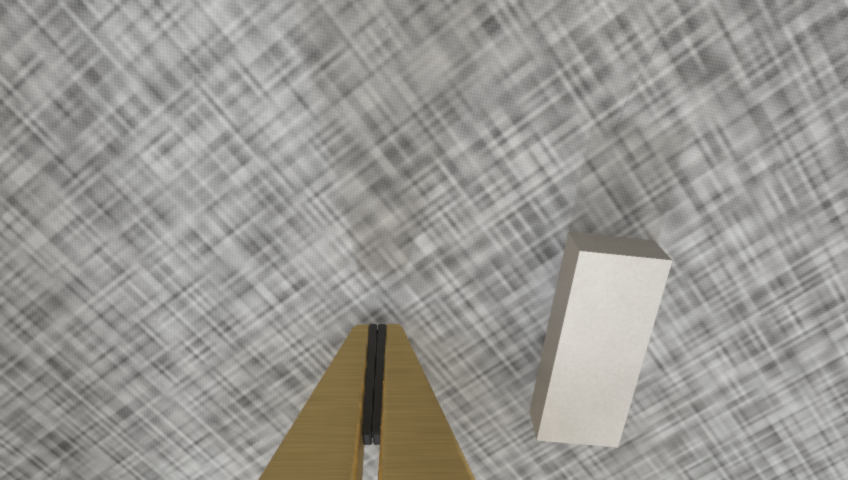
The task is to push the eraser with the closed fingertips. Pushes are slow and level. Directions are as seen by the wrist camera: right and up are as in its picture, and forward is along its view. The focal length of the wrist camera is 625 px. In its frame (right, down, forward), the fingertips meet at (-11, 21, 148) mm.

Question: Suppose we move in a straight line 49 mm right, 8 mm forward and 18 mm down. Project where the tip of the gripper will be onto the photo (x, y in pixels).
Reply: (577, 397)

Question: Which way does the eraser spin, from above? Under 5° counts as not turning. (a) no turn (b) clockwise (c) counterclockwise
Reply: c

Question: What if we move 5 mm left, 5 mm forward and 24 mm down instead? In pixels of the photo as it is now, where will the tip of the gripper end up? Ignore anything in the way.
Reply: (359, 423)

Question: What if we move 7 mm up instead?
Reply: (378, 298)
